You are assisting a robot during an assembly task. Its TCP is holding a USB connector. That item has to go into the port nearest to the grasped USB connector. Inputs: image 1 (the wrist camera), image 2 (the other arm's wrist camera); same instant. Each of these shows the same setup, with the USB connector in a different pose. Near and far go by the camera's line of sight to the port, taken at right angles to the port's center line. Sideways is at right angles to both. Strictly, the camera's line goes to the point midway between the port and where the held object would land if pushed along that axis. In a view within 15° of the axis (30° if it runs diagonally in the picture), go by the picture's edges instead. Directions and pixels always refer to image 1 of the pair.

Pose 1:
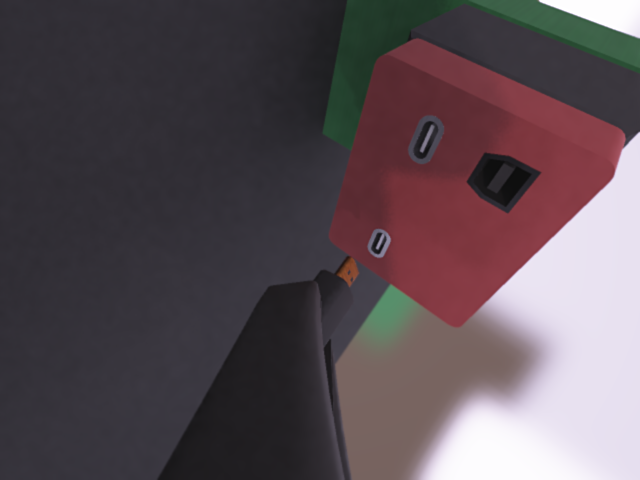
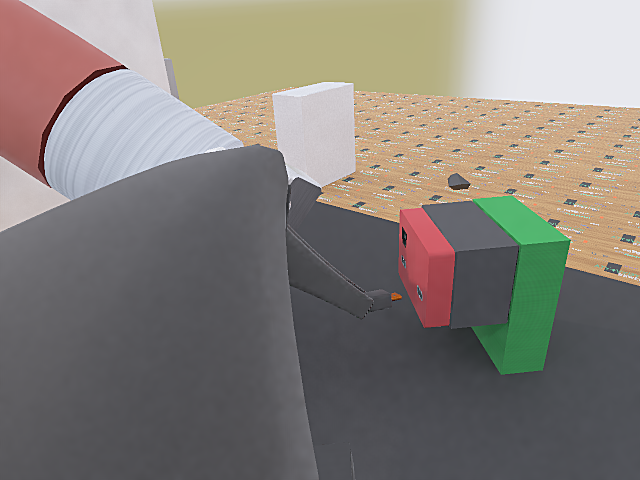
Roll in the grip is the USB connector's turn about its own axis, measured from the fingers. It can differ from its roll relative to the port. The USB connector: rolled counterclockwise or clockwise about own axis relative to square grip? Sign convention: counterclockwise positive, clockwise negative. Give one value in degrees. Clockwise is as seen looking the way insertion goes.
-6.8
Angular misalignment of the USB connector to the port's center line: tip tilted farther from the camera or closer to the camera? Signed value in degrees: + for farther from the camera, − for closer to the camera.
-13.9
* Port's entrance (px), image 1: (378, 243)
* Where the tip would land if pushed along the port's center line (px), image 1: (376, 239)

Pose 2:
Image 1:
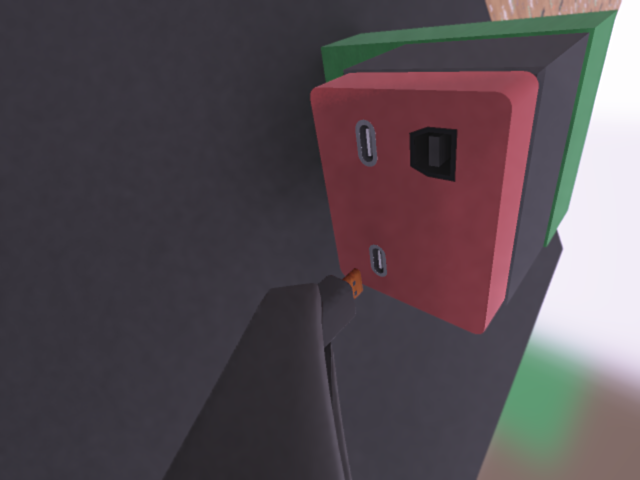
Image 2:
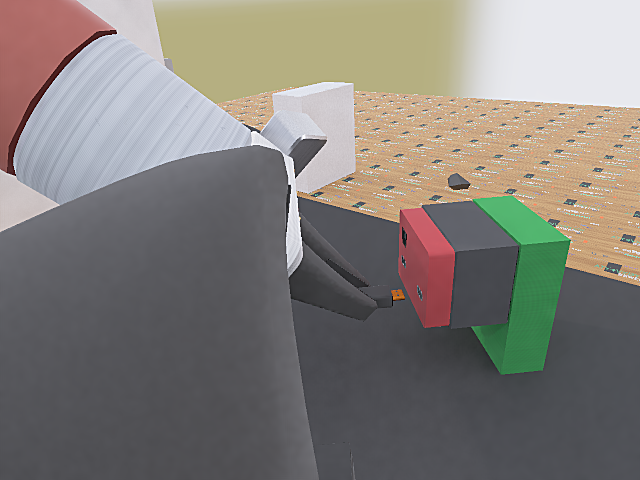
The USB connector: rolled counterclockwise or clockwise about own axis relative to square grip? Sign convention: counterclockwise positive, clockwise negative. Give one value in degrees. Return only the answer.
0.0
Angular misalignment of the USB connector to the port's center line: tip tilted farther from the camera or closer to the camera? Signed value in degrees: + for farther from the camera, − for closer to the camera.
0.0
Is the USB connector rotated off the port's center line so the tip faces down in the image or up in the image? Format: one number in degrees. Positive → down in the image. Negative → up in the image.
0.0
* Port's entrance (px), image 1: (378, 261)
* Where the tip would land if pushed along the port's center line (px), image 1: (378, 261)

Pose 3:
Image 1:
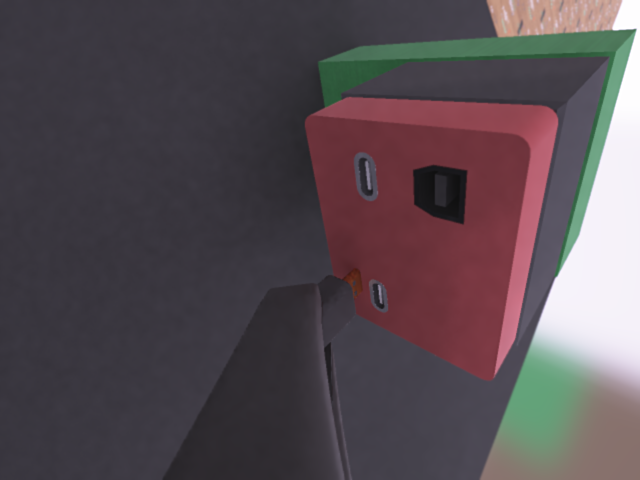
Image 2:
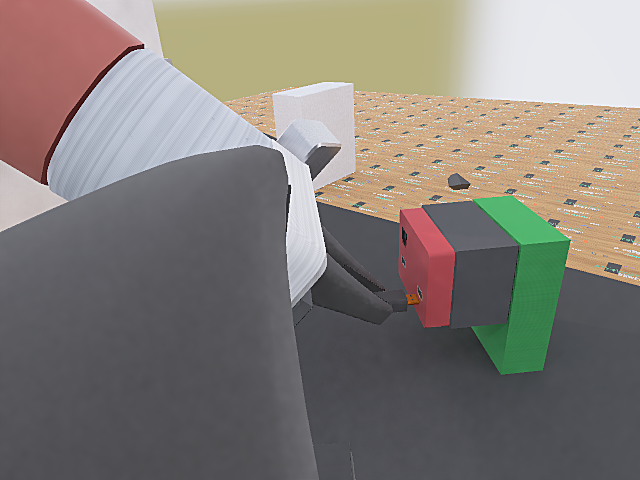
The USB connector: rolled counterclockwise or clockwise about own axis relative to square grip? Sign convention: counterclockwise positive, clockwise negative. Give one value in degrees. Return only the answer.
0.0
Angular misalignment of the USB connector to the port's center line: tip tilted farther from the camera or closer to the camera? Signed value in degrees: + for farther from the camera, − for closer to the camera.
0.0
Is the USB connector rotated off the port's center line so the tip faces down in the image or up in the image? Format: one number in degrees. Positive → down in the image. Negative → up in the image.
0.0
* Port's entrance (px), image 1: (378, 296)
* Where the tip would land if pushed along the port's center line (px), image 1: (359, 279)

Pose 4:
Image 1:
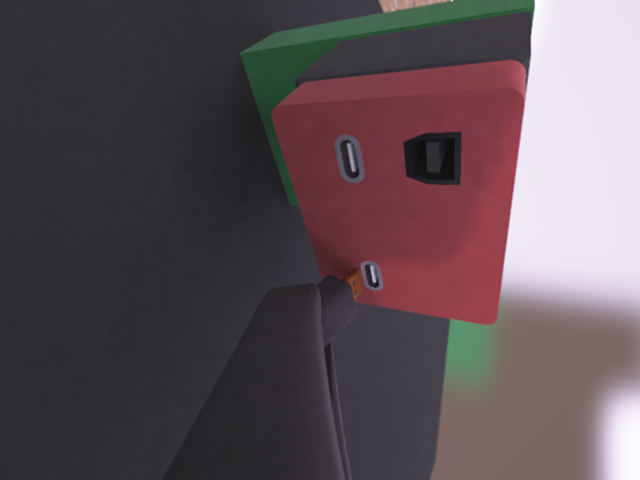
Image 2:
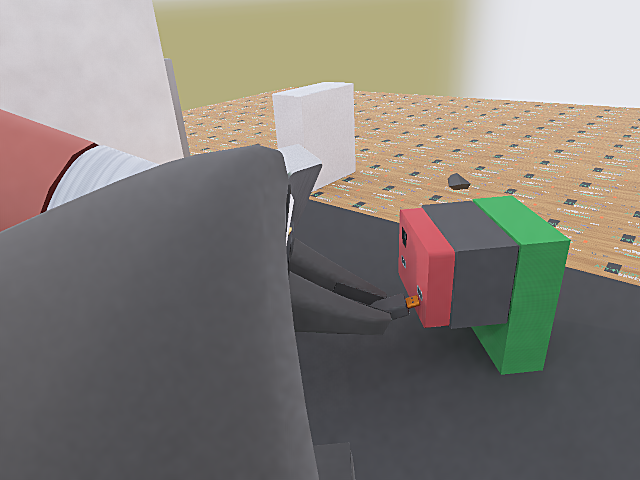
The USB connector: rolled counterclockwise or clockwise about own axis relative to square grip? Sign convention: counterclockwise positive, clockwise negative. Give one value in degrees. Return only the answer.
0.0
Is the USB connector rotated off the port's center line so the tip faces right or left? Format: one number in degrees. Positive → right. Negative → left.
18.9
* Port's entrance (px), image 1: (371, 276)
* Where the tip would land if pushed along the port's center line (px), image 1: (359, 277)

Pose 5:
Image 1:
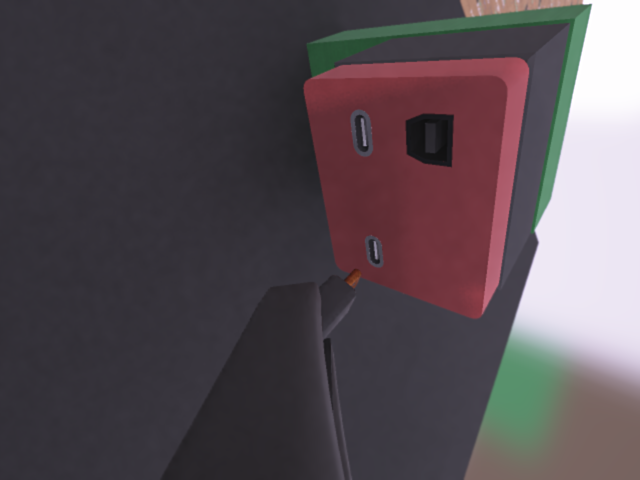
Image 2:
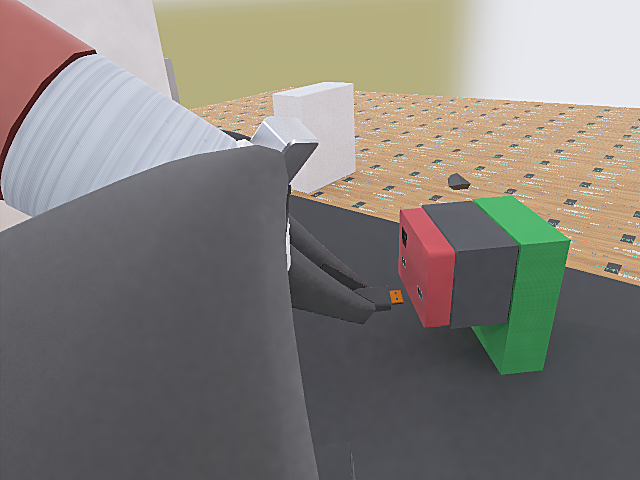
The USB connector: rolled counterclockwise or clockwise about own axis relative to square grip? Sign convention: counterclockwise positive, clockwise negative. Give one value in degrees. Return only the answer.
-25.7
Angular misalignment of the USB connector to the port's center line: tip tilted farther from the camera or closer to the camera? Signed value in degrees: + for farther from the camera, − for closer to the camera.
0.0
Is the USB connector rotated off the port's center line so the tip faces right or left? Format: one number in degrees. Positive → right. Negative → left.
0.0
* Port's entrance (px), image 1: (374, 251)
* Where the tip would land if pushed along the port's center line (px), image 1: (374, 256)

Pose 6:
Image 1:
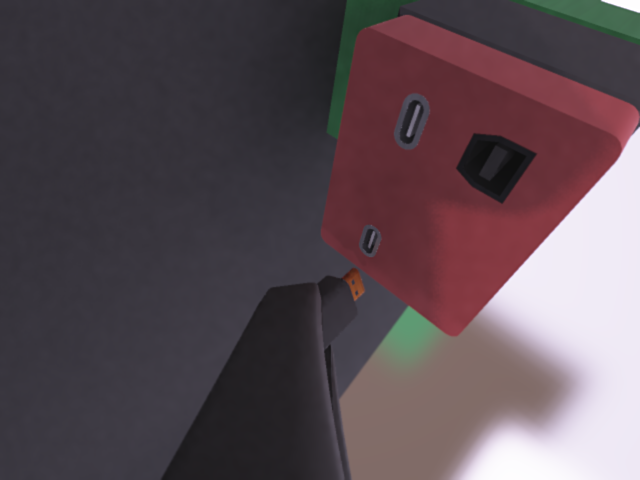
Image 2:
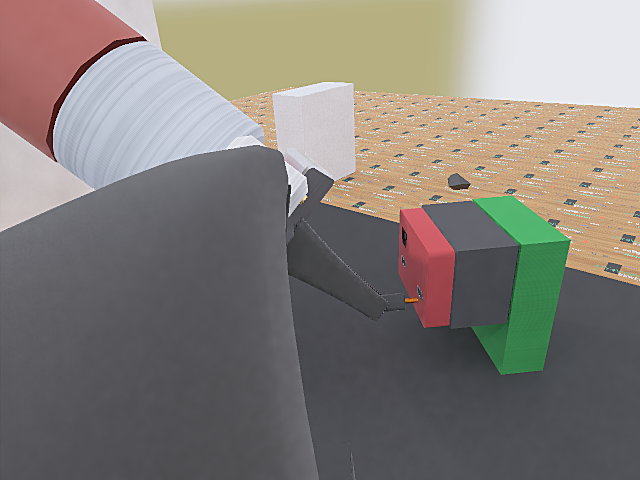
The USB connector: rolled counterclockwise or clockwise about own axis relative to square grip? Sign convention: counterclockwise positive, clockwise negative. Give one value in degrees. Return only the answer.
10.8
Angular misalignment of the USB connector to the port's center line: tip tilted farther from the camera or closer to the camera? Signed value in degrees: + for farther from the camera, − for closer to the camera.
-0.1
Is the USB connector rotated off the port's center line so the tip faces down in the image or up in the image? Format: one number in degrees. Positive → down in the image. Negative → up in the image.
0.1
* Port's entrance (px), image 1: (369, 241)
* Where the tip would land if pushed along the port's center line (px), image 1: (369, 269)
